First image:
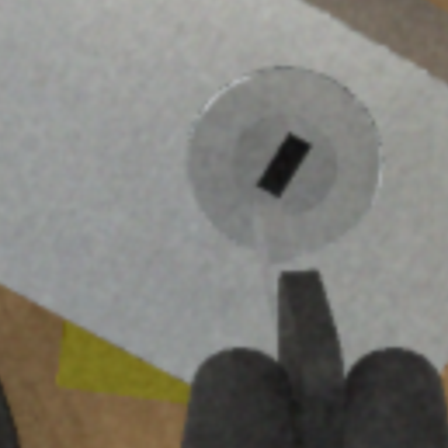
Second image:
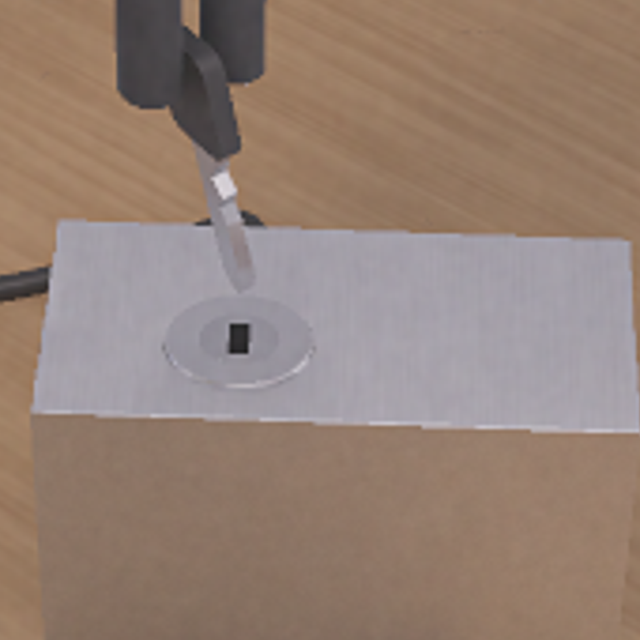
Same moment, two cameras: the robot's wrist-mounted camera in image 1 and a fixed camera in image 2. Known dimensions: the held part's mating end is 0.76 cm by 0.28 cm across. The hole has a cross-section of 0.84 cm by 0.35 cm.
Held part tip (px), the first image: (263, 208)
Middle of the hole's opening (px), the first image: (284, 165)
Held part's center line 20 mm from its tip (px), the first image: (285, 292)
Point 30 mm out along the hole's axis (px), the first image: (278, 253)
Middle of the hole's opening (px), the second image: (239, 339)
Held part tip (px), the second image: (243, 286)
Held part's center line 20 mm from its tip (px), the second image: (219, 185)
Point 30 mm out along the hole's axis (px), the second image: (239, 191)
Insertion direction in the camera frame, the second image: [-0.03, 0.70, 0.71]
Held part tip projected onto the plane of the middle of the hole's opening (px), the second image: (243, 326)
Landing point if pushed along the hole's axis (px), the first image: (266, 185)

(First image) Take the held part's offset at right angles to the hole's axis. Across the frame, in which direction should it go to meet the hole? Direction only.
right

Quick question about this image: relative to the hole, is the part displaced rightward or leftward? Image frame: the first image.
It's displaced leftward.

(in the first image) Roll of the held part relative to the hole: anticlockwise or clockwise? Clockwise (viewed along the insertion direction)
Anticlockwise

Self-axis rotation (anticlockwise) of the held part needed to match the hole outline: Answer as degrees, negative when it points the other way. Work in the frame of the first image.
-31

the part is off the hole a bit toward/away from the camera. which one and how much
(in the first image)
away, 3 mm

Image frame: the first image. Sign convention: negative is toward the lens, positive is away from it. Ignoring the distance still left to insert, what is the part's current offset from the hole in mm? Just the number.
3

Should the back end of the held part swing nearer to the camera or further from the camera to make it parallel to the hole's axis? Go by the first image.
Nearer

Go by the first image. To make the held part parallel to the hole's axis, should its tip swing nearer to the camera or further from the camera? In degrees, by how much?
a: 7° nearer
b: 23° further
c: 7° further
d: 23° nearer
c

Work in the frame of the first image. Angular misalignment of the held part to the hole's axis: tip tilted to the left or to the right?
Left

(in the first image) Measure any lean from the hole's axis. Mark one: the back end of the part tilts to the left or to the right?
right
